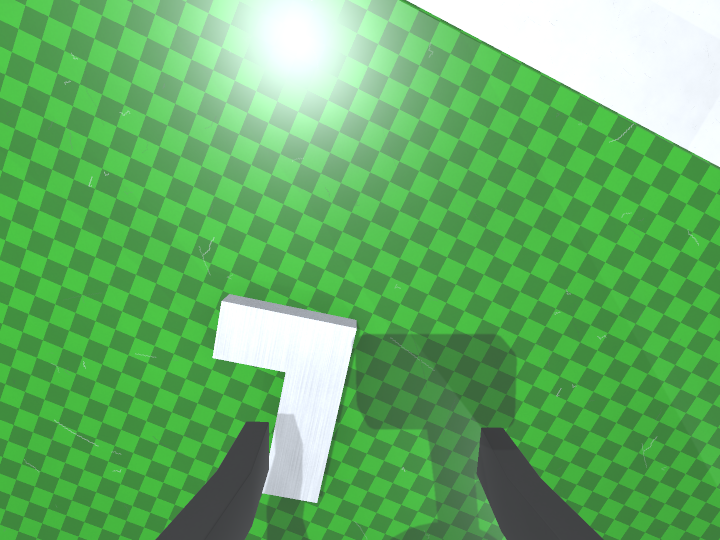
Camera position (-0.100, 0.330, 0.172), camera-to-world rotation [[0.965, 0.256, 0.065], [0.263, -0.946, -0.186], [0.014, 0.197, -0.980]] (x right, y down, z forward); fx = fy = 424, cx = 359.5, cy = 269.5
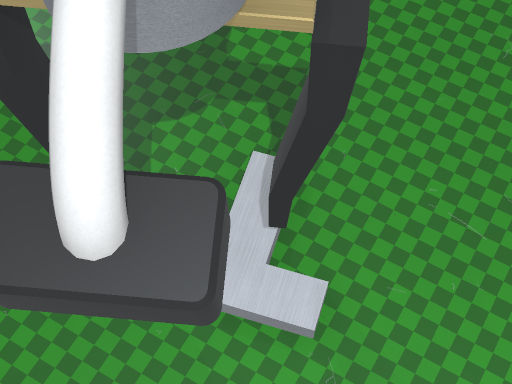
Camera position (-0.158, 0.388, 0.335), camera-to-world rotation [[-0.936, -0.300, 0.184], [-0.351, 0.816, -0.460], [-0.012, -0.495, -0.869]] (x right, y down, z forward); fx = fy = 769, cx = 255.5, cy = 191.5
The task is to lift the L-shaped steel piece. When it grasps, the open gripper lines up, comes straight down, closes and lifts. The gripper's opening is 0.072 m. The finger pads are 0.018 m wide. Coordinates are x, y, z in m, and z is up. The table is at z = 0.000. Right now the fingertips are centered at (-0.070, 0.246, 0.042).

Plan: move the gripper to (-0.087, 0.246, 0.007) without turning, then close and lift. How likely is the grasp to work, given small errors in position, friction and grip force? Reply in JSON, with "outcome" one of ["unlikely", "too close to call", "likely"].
{"outcome": "too close to call"}

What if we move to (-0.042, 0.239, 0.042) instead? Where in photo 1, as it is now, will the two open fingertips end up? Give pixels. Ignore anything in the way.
(343, 482) and (547, 486)

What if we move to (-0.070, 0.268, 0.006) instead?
(297, 349) and (470, 354)

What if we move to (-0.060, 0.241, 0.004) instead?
(305, 407) and (470, 412)

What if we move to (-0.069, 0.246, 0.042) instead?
(271, 446) and (481, 451)

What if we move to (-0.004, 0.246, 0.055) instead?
(463, 517) and (683, 521)

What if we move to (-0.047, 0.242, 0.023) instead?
(334, 440) and (517, 445)
